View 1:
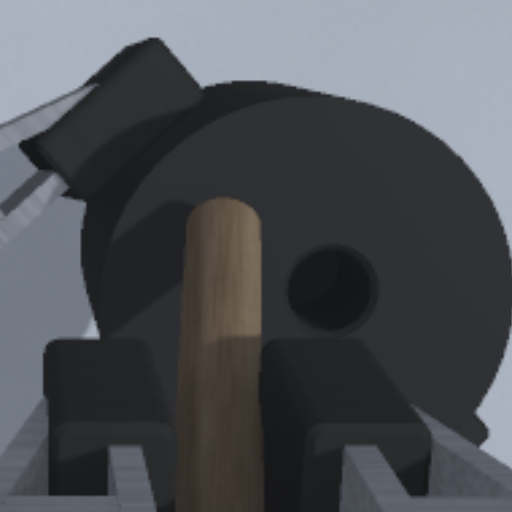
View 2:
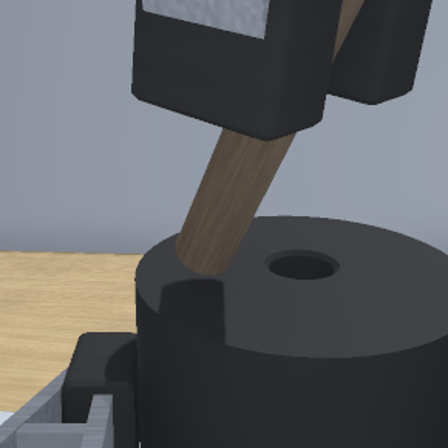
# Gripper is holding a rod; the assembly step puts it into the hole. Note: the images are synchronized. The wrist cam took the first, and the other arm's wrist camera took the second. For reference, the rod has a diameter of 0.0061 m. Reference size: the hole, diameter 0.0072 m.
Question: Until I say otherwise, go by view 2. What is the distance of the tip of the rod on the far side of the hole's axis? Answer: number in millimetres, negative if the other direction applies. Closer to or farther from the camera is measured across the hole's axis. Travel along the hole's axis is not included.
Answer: -4.6

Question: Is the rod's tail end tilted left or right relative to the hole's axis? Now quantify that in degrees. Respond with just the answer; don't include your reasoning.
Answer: right, 19°

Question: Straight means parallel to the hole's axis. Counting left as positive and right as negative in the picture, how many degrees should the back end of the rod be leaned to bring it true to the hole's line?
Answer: 19°

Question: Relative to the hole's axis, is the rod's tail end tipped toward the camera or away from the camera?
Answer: toward

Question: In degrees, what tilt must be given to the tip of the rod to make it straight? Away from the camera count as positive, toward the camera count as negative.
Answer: -24°

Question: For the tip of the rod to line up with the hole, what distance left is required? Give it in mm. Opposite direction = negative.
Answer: -10.6

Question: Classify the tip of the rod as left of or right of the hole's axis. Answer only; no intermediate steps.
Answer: left
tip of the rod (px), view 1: (223, 227)
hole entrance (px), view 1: (330, 291)
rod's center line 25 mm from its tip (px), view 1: (218, 452)
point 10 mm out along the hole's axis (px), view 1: (361, 317)
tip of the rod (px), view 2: (203, 252)
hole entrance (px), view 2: (301, 264)
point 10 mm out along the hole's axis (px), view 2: (307, 176)
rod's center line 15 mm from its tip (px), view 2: (251, 146)
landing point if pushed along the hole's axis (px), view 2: (202, 278)
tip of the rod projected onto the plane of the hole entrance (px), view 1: (217, 222)

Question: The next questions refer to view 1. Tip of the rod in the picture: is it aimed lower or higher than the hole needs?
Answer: higher
